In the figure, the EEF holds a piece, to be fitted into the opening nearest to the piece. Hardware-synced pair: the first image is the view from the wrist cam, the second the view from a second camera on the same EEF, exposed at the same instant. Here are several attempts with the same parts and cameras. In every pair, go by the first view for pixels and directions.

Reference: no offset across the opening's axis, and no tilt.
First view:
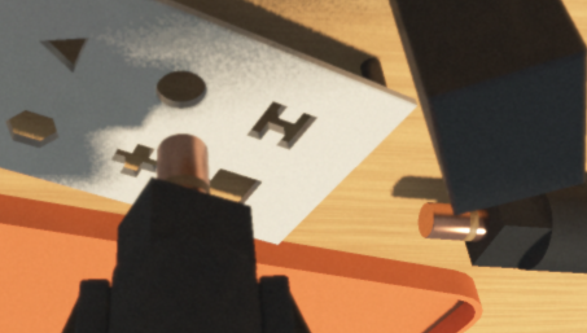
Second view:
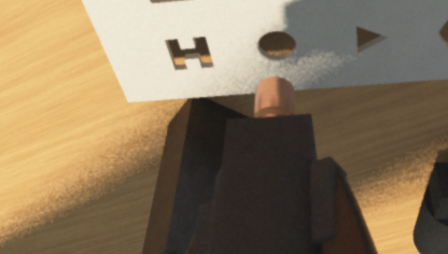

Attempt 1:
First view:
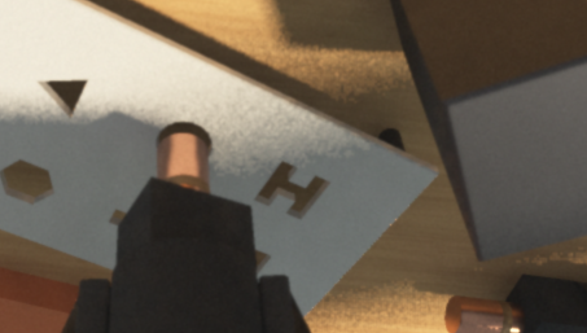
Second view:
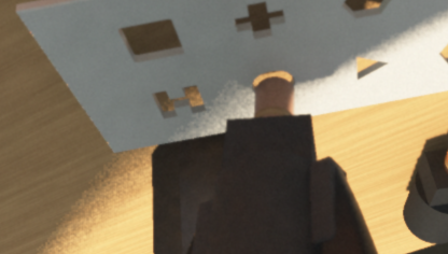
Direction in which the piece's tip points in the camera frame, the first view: [-0.04, -0.80, 0.59]

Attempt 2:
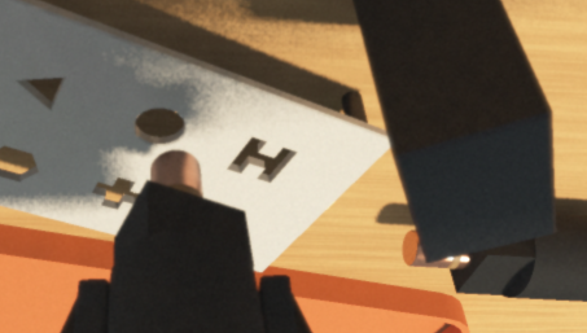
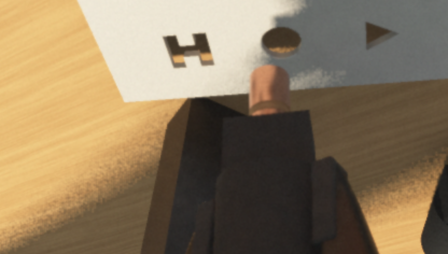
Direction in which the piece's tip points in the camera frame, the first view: [-0.08, -0.70, 0.71]

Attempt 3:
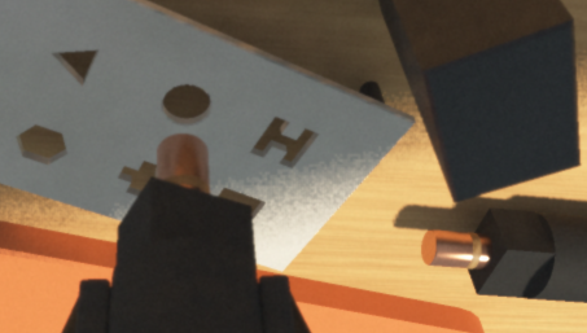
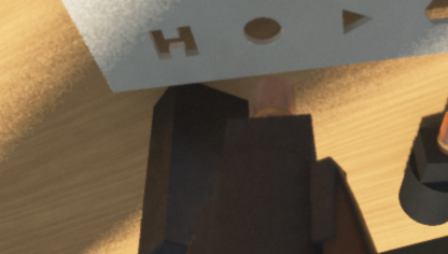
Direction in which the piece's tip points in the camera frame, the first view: [-0.04, -0.80, 0.59]

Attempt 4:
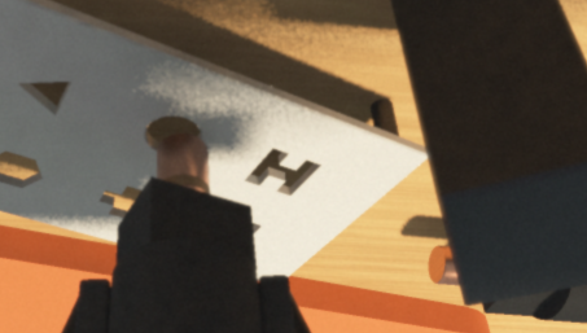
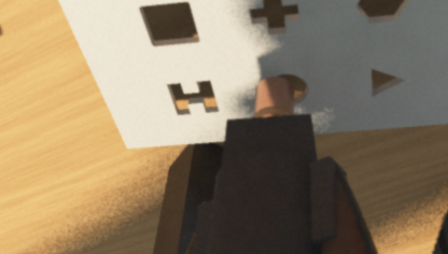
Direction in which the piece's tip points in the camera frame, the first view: [-0.04, -0.80, 0.59]
